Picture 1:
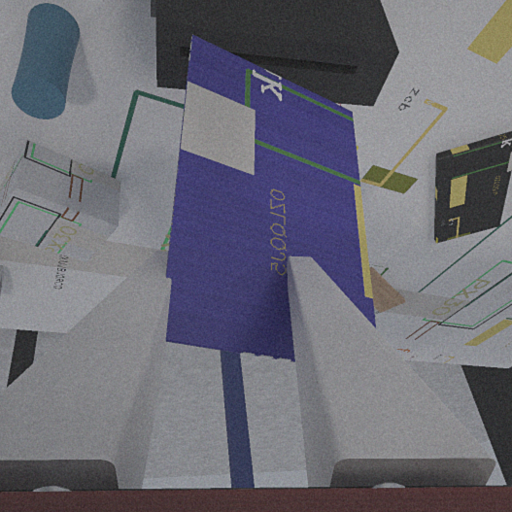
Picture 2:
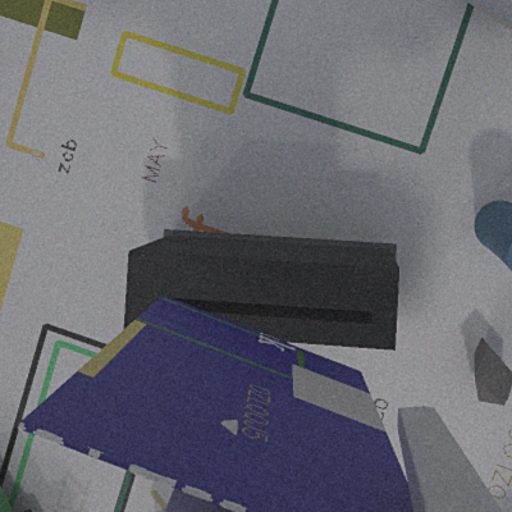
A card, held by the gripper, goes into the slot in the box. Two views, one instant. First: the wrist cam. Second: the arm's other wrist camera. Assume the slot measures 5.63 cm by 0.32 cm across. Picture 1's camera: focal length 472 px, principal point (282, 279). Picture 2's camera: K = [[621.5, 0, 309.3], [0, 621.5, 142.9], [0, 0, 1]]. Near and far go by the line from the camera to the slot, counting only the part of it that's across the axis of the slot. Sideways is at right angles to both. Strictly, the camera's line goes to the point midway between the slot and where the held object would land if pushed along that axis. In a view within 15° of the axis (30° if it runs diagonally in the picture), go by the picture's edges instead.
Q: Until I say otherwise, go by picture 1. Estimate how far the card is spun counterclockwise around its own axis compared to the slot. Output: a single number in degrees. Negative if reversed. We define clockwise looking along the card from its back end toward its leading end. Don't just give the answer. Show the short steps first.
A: Across its leading end, its midline runs from (196, 37) to (348, 110)
Matched to the slot, that would run from (190, 61) to (360, 91)
So it's rolled about 18° clockwise
So: -18

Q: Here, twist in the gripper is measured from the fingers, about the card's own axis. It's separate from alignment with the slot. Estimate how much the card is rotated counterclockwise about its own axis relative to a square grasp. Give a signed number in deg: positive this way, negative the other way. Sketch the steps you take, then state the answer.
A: Across its leading end, its midline runs from (196, 37) to (348, 110)
Square in the fingers, that would run from (190, 70) to (363, 83)
So it's rolled about 24° clockwise
So: -24

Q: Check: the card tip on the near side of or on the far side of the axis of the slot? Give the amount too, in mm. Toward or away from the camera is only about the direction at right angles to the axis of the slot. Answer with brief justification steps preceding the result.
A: Picture 1: leading end at (278, 77), slot at (272, 61)
Picture 2: leading end at (261, 334), slot at (268, 310)
Let g be the gap along the axis, d the offset away from picture 1's camera, and s the offset to the right in picture 1
s ≈ 1.2 mm
In picture 1 it looks 4.5 mm out along the axis: 0.61 g + 0.79 d = 4.5
In picture 2 it looks 5.9 mm out along the axis: 0.26 g - 0.66 d + 0.71 s = 5.9
Solving: g = 11.4 mm, d = -3.1 mm
So: 3.1 mm to the near side

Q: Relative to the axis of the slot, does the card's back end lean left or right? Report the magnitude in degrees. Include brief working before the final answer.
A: Leading end at (278, 77)
50 mm back along its center line: (281, 219)
If it were straight, that would be at (304, 215)
The difference has a component of 23.1 px left
At about 4.05 px/mm, that's 23.1 / 4.05 = 5.7 mm
Its back end leans asin(5.7 / 50) = 7° that way, so its leading end points right
So: 7° left

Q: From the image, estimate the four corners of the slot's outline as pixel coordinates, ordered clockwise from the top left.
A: (180, 46), (357, 66), (354, 74), (179, 55)

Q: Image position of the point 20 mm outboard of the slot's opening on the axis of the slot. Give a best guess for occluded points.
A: (280, 106)

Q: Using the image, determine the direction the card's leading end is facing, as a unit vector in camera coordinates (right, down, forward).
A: [-0.01, -0.89, 0.45]

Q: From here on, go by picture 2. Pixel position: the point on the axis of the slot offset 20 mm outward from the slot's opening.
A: (257, 330)

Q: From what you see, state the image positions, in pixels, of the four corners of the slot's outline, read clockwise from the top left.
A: (167, 297), (372, 312), (371, 324), (166, 309)

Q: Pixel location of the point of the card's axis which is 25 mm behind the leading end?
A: (257, 362)

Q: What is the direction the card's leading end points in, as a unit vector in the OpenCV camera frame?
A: [-0.04, 0.07, 1.00]

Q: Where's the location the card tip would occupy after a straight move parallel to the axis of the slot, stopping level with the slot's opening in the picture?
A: (267, 323)

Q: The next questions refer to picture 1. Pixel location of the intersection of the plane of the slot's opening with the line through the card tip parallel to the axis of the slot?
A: (274, 51)
